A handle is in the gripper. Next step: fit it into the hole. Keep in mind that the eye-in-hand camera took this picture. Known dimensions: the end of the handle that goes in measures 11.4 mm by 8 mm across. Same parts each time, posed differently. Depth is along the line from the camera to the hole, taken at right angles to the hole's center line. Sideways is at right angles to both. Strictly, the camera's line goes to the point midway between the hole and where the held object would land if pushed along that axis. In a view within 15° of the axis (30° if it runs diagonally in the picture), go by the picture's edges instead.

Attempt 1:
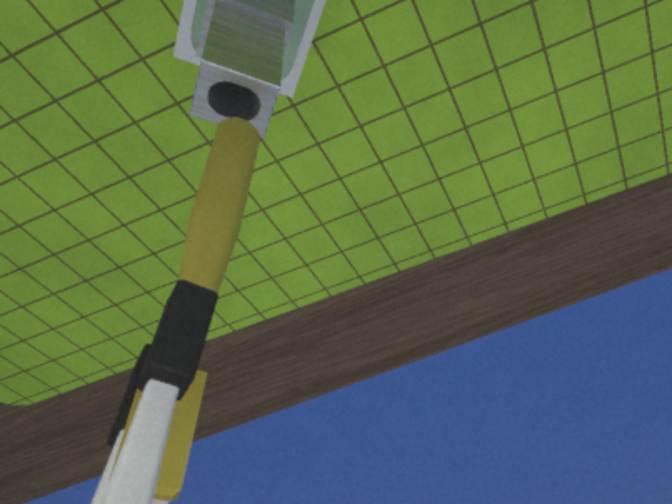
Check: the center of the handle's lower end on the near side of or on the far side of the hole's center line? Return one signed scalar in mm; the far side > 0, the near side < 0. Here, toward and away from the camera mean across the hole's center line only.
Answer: 0.5

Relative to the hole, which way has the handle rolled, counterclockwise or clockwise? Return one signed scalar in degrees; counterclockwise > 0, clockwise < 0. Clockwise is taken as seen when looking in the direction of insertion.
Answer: 0

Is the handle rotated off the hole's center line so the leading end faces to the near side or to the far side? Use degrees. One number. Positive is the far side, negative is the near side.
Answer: 0

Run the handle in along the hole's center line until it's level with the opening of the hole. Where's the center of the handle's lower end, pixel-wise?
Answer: (244, 105)

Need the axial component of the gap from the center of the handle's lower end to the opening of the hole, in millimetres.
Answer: 10.2 mm

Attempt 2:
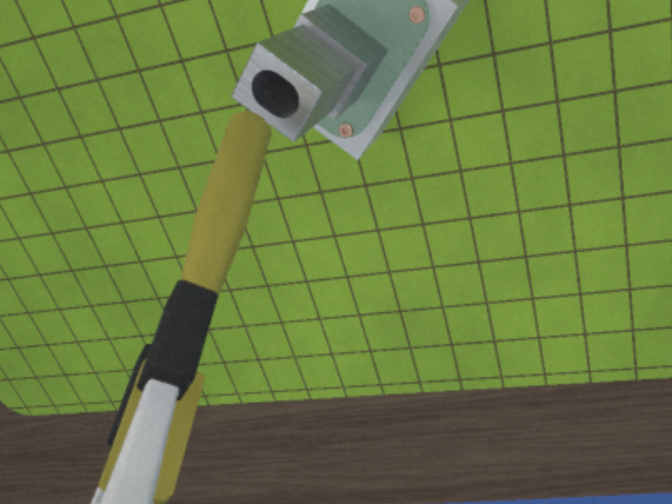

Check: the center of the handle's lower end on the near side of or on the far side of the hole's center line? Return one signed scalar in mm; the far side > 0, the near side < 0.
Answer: 4.5

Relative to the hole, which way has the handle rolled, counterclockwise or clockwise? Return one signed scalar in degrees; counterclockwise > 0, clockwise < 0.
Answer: 0

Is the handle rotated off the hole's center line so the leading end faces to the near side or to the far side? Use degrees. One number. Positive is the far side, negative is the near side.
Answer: 0

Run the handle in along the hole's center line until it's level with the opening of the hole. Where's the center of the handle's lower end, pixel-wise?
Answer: (268, 110)

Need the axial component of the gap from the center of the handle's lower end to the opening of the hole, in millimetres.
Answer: 10.8 mm

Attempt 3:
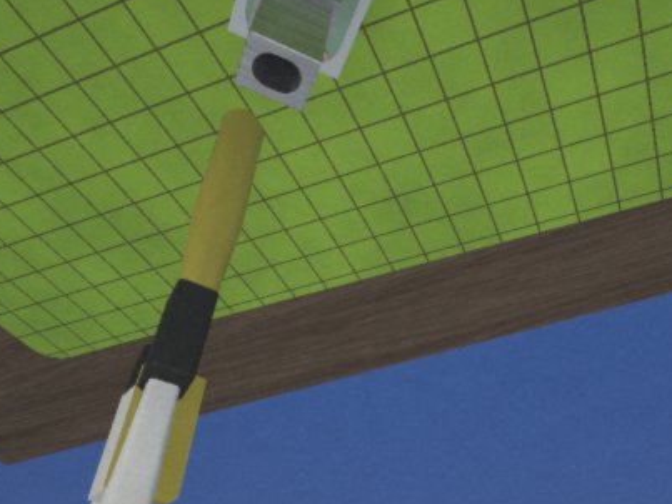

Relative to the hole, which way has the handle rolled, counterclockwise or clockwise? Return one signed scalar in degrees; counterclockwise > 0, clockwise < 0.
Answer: -18

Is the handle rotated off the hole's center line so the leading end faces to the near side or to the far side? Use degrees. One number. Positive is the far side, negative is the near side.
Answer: 0

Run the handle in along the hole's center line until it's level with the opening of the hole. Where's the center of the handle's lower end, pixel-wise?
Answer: (261, 73)

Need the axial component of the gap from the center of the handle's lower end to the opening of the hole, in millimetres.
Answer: 23.7 mm

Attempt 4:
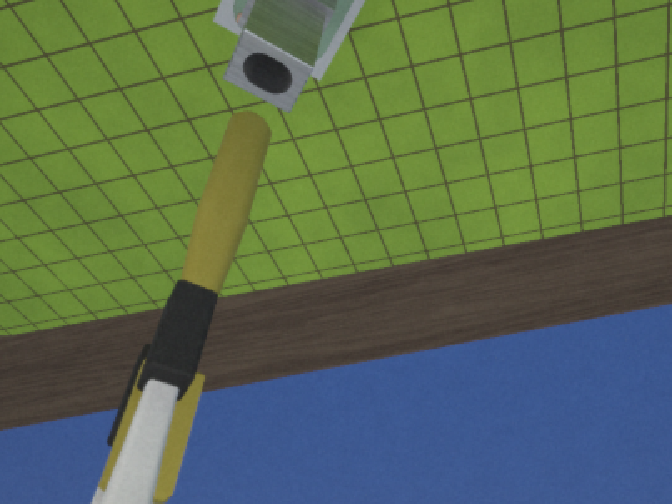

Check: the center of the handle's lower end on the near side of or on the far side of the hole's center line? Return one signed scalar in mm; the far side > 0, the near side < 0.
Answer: 0.0

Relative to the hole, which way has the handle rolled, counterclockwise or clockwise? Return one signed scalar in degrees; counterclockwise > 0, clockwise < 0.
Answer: 0

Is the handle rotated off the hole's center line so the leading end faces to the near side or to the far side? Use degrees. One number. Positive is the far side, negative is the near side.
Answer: 0

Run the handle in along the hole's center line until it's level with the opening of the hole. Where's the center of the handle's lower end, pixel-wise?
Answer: (267, 74)

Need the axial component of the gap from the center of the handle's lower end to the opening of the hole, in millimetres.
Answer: 24.4 mm

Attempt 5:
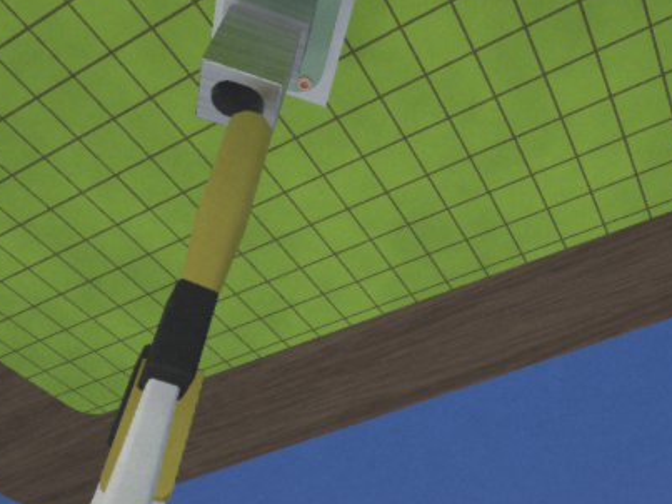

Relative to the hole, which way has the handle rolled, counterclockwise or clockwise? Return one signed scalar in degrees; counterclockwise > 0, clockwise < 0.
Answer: -1

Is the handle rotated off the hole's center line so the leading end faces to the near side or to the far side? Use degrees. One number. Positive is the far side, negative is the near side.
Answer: -2

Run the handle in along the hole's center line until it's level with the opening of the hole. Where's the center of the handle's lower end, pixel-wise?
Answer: (257, 108)

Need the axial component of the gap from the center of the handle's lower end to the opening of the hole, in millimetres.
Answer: 6.2 mm

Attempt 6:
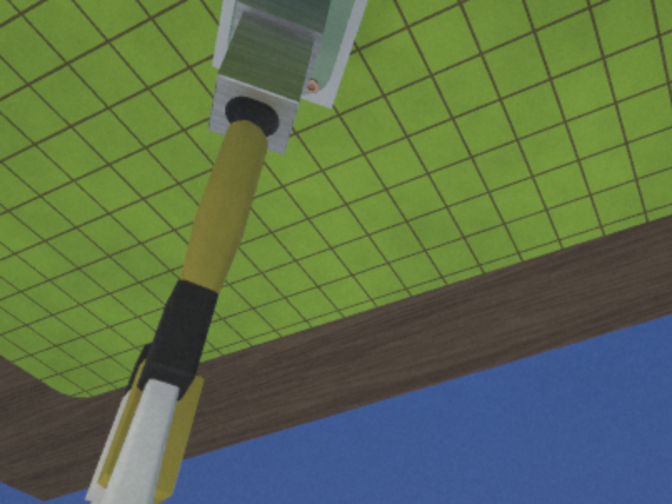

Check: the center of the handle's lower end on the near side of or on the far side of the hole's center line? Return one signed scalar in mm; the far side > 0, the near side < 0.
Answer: 4.1

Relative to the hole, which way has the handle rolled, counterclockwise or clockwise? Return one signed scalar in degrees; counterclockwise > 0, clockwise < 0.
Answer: -18

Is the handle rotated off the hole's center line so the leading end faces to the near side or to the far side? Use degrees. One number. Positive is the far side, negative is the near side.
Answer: 2

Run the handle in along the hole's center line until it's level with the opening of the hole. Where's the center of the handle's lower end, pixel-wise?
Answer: (250, 129)

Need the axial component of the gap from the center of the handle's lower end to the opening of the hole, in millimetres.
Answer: 0.3 mm

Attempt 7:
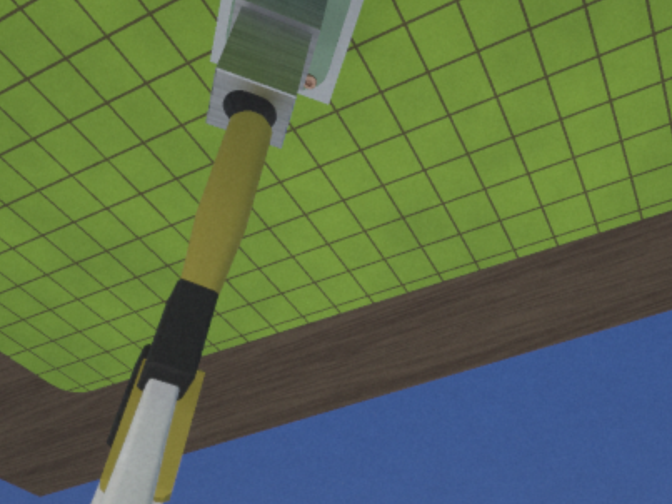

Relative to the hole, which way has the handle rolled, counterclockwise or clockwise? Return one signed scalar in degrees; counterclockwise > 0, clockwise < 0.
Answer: 0

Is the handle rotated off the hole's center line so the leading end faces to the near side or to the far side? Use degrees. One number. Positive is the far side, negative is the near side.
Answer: 0

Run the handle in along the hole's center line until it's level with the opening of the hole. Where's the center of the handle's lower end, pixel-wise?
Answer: (255, 113)

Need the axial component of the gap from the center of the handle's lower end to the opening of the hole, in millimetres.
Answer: 3.3 mm

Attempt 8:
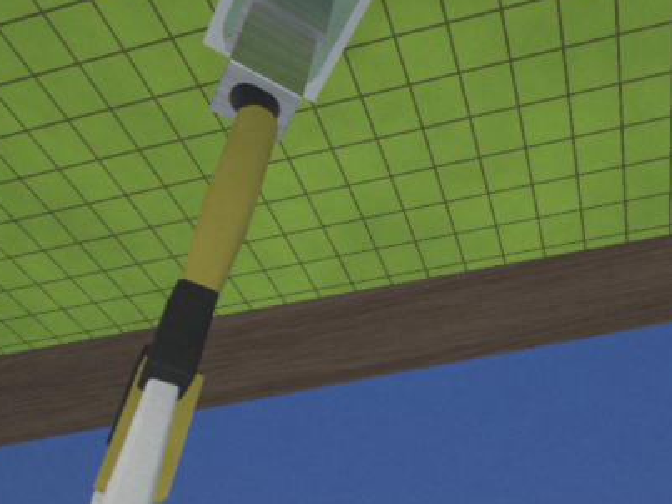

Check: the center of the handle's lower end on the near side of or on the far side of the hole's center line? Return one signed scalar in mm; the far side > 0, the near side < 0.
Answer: -4.5

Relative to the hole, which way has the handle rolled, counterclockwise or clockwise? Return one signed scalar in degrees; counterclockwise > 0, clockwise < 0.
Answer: 0

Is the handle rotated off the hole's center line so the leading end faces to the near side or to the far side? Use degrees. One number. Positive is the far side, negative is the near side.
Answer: -2

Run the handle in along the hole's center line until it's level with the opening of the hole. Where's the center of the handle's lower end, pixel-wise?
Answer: (267, 94)

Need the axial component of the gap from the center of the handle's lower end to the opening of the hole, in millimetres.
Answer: 10.2 mm
